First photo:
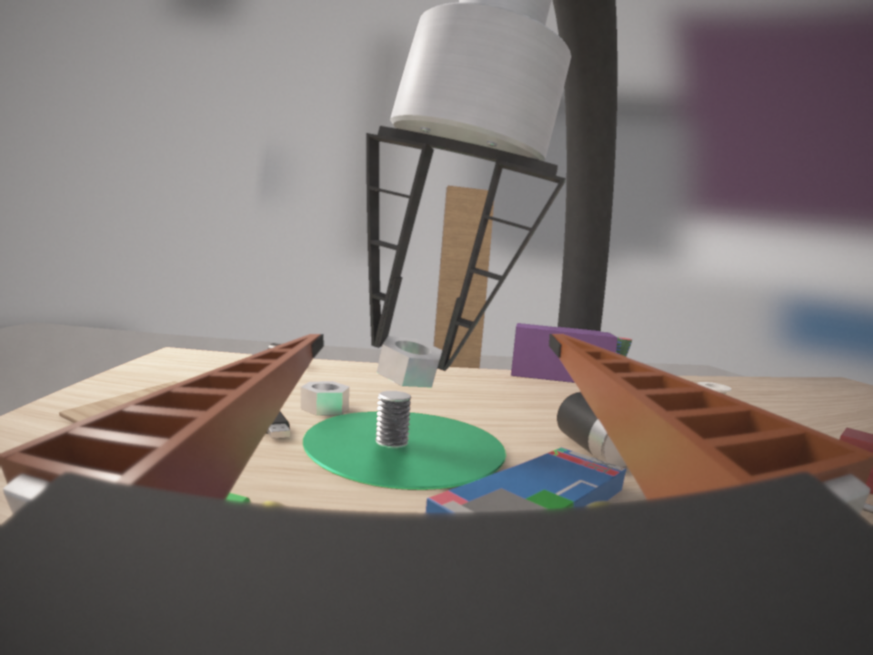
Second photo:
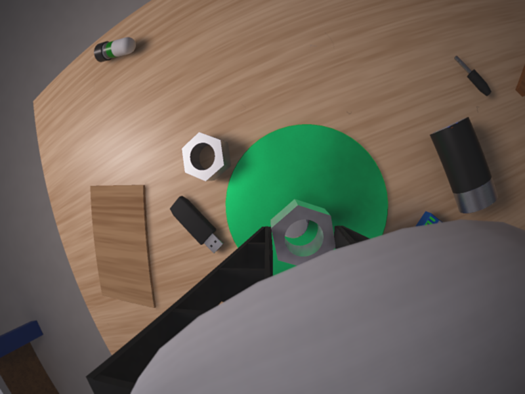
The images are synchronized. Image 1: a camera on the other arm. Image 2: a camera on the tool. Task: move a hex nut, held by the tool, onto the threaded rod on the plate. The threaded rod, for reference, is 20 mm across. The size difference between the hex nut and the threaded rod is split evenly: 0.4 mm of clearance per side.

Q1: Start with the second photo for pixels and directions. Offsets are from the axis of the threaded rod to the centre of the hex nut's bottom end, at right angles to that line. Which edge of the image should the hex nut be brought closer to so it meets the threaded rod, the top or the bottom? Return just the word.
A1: top
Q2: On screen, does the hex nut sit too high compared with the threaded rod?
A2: No
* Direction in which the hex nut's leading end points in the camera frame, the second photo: [0.00, -0.16, 0.99]
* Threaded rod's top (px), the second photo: [292, 223]
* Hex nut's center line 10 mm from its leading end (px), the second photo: [302, 234]
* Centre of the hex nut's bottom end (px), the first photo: [406, 374]
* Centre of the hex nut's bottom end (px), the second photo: [300, 229]
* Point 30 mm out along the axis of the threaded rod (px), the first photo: [398, 344]
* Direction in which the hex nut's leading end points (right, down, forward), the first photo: [-0.25, 0.93, 0.25]
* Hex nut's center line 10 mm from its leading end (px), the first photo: [410, 358]
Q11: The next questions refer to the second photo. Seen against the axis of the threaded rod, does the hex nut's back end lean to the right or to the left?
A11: Right
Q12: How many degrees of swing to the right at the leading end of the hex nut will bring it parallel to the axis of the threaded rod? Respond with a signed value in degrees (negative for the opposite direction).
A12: +12
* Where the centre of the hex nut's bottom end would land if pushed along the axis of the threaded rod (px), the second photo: [302, 225]
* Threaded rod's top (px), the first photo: [395, 394]
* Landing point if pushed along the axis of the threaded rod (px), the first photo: [404, 396]
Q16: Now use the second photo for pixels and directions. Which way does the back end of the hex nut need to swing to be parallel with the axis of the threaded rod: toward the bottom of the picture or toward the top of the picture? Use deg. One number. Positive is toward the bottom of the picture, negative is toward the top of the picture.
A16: -6
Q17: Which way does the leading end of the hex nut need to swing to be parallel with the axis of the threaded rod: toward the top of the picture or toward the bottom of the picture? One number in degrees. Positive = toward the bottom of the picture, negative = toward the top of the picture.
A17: +6
